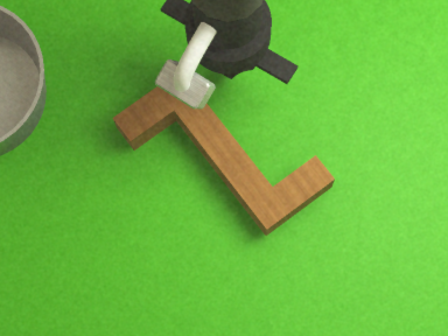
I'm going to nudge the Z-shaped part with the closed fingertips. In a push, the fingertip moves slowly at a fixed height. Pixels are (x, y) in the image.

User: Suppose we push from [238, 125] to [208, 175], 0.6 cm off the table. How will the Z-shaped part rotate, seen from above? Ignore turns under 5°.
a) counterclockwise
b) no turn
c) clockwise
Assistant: a
